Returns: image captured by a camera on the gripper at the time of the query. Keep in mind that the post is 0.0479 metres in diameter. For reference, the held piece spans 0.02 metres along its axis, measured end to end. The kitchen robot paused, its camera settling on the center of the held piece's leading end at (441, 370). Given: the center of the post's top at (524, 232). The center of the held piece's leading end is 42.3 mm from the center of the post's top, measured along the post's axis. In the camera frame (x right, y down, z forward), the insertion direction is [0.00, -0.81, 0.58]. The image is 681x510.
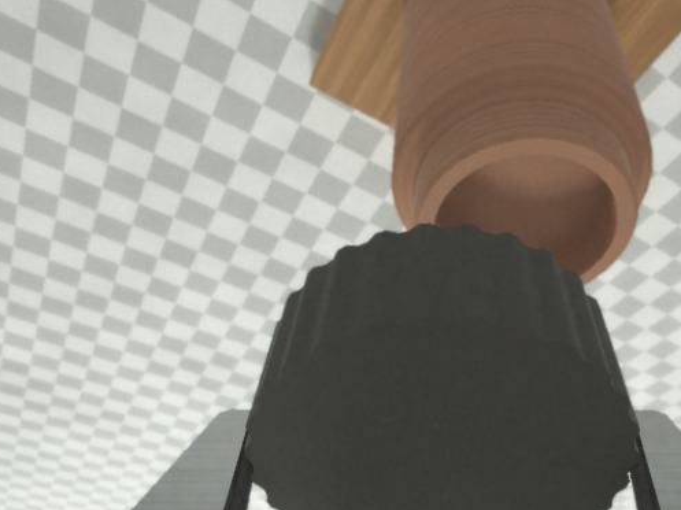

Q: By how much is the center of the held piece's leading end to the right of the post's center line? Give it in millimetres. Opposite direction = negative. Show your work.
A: Leading end at (441, 370), post at (524, 232)
Gap along the axis ≈ 42.3 mm
Pushed straight on, it lands at (441, 200)
Its miss has a component of 80.8 px to the left
Scale that way ≈ 4.8 px/mm
Offset = 80.8 / 4.8 = 16.8 mm
=> -16.8

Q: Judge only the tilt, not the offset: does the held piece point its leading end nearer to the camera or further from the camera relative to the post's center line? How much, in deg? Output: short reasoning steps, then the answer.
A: Leading end at (441, 370)
20 mm back along its center line: (442, 467)
If it were straight, that would be at (440, 483)
The difference has a component of 12.9 px nearer to the camera
At about 3.14 px/mm, that's 12.9 / 3.14 = 4.1 mm
Its rear end leans asin(4.1 / 20) = 12° that way, so its leading end points further from the camera
=> Further, 12°

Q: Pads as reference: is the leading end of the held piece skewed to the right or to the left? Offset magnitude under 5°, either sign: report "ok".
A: ok

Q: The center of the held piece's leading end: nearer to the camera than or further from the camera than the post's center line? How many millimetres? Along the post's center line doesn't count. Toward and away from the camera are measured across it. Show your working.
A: Leading end at (441, 370), post at (524, 232)
Gap along the axis ≈ 42.3 mm
Pushed straight on, it lands at (441, 200)
Its miss has a component of 38.0 px nearer to the camera
Scale that way ≈ 3.7 px/mm
Offset = 38.0 / 3.7 = 10.3 mm
=> Nearer, 10.3 mm
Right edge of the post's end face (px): (633, 224)
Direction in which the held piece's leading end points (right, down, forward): [-0.01, -0.67, 0.74]
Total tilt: 12°
